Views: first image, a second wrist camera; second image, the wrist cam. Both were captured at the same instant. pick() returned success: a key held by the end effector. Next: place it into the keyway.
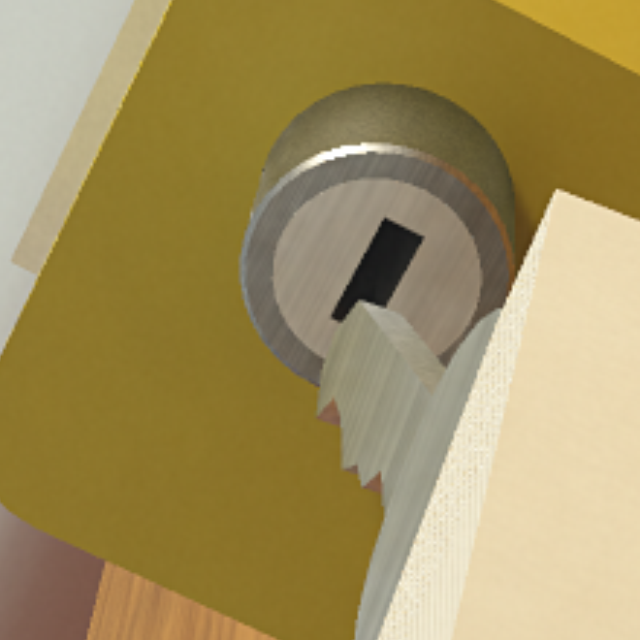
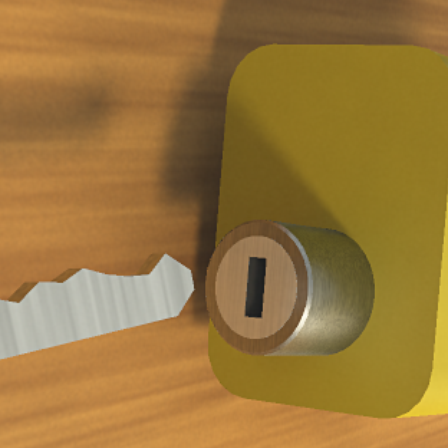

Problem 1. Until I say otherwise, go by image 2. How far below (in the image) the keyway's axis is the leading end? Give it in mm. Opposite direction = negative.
0
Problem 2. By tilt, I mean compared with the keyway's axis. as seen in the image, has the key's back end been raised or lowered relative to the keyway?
it's been lowered.
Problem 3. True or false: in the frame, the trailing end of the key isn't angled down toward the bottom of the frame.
False
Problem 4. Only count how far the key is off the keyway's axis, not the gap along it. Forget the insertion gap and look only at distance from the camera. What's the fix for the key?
Move it away from the camera.
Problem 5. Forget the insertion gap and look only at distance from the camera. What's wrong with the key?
Too close to the camera.
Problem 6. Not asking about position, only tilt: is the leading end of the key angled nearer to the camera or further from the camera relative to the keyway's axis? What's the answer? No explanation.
Nearer
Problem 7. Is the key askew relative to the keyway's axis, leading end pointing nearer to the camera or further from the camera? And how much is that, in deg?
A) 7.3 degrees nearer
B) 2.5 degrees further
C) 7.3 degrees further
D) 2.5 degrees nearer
A
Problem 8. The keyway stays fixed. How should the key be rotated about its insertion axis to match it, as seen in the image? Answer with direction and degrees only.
clockwise 5.8 degrees
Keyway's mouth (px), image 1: (376,277)
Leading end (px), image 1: (349,355)
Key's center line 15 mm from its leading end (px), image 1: (392,418)
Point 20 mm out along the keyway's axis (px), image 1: (359,403)
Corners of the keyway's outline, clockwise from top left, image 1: (384,216), (424,236), (369,336), (329,317)
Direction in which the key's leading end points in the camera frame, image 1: [-0.18, -0.26, 0.95]
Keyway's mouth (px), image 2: (255,287)
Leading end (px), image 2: (185,279)
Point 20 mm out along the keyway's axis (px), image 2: (135,279)
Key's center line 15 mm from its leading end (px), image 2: (72,304)
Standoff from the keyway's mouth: 13 mm
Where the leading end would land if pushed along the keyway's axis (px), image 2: (261,285)
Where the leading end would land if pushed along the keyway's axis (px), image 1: (361,275)
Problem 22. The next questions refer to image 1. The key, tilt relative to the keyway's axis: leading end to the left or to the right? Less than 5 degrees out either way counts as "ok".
Left
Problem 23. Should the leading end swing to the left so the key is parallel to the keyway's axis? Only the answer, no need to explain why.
No
